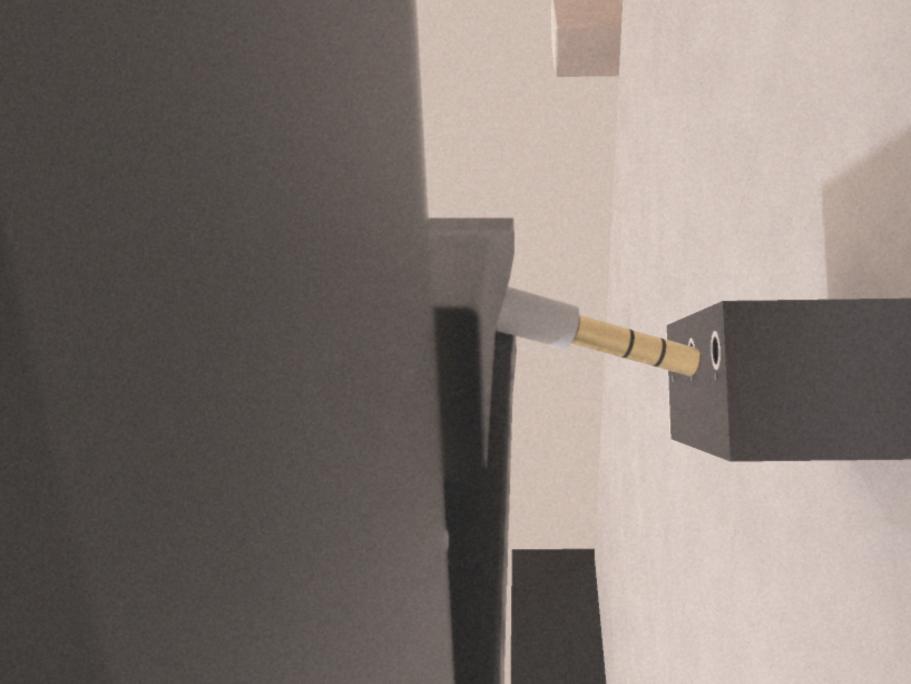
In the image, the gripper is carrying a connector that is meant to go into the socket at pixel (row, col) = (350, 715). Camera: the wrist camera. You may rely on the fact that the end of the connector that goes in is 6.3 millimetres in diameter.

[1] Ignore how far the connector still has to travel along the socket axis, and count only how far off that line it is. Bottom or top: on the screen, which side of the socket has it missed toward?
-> bottom
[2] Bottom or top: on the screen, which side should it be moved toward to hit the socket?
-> top
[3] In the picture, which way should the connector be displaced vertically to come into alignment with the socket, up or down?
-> Up
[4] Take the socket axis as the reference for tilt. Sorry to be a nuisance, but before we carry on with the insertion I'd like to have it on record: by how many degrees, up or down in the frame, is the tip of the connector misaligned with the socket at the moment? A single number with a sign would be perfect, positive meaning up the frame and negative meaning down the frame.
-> -15°
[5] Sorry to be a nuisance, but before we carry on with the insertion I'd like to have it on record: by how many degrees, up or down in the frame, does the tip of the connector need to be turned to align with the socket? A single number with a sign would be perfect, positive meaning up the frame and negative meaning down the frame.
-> +15°
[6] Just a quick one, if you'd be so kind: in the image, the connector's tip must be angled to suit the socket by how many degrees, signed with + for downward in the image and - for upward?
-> -15°
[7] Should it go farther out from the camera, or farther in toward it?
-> Farther out from the camera, 13.4 mm.
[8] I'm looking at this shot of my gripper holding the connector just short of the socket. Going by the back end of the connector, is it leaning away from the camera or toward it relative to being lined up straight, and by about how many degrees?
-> Toward the camera, 15°
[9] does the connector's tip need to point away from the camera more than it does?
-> no
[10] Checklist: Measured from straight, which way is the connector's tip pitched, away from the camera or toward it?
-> The tip is pitched 15° away from the camera.
